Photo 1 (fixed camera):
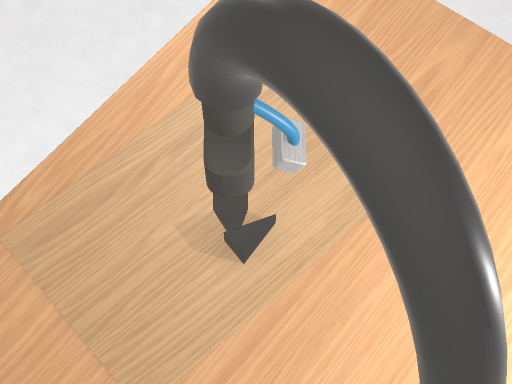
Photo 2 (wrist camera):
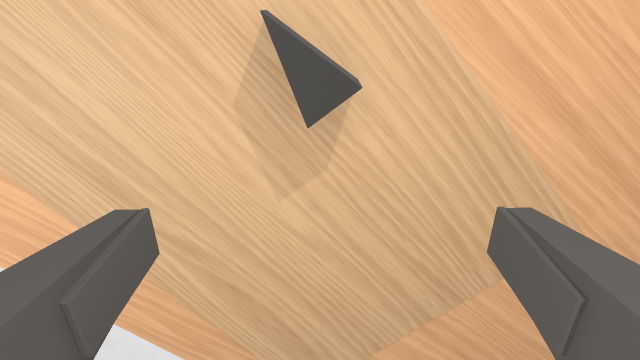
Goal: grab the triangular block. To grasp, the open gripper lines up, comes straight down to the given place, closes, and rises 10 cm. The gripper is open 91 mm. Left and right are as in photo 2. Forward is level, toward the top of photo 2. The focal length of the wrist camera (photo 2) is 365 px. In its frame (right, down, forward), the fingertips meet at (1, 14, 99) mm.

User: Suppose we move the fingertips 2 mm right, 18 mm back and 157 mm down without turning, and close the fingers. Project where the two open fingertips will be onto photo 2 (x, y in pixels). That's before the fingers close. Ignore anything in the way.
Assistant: (257, 126) and (391, 125)

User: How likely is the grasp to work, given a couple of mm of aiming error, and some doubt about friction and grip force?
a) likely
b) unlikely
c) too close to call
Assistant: c

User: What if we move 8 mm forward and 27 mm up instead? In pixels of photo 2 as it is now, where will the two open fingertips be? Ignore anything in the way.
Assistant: (90, 275) and (558, 273)

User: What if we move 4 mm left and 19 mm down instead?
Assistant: (166, 198) and (453, 197)

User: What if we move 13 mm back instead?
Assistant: (163, 268) and (481, 267)

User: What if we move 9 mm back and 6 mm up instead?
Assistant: (153, 272) and (492, 271)

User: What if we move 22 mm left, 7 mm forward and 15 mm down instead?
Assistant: (99, 182) and (402, 181)

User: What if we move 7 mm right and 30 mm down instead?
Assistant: (212, 182) and (475, 181)

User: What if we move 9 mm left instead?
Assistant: (124, 230) and (459, 229)

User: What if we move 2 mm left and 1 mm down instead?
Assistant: (147, 229) and (481, 228)
